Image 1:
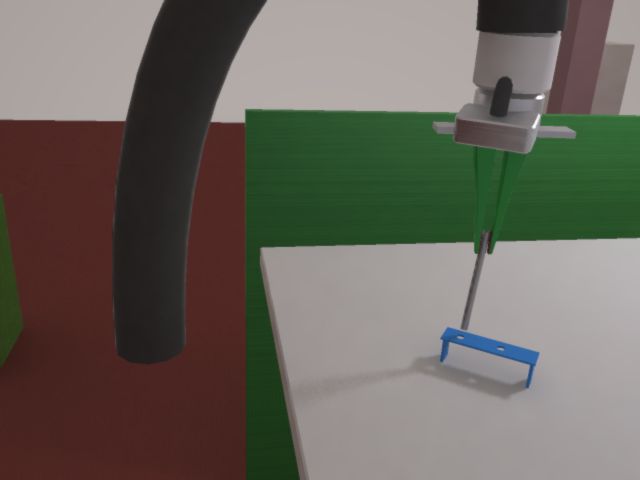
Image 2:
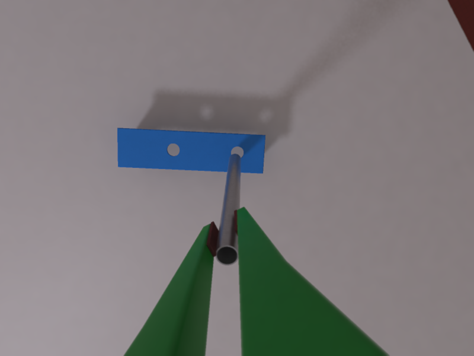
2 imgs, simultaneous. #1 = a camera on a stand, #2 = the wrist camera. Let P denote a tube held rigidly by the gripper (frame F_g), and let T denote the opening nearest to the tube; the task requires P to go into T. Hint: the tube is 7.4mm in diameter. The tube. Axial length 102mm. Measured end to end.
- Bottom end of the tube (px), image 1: (463, 328)
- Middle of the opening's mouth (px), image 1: (460, 336)
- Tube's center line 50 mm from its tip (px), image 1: (474, 282)
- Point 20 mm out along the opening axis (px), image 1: (463, 319)
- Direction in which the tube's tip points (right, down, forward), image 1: [-0.16, 0.96, 0.24]
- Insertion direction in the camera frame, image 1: [-0.05, 0.93, 0.37]
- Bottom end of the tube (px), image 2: (235, 159)
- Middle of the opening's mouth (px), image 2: (237, 153)
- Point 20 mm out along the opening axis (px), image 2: (238, 156)
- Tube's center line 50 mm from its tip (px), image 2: (232, 191)
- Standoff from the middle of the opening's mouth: 8 mm
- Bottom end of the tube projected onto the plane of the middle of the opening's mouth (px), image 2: (234, 158)
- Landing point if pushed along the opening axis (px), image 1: (462, 335)

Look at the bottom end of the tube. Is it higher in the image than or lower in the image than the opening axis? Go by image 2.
Lower

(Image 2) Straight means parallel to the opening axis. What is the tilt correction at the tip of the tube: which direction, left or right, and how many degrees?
Left, 3°

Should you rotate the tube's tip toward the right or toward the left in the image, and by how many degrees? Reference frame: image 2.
Toward the left, 3°

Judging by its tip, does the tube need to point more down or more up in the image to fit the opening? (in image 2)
down

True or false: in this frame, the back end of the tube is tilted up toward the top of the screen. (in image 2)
False

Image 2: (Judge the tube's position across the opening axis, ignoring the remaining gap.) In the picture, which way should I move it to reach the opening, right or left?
right

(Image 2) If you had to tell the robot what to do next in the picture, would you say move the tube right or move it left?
I'd say move it right.

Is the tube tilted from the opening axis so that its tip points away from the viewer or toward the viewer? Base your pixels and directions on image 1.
Toward

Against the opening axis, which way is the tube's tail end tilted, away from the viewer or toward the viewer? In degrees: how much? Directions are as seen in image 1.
Away, 9 deg
